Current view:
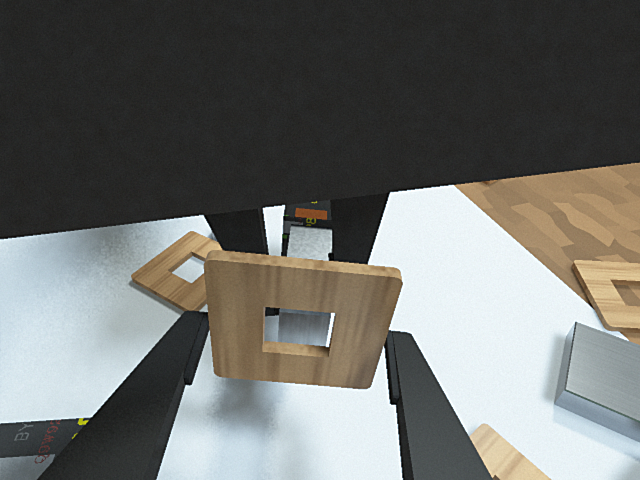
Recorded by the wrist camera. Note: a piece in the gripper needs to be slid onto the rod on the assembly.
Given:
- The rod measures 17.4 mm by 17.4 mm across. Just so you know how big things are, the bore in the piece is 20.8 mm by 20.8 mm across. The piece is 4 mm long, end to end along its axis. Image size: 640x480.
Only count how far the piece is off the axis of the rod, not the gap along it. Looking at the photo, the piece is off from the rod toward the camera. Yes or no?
Yes
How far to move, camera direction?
15 mm away from the camera.
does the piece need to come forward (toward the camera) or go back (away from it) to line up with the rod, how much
back, 15 mm
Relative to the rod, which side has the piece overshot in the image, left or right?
Left
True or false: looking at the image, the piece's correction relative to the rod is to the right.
True
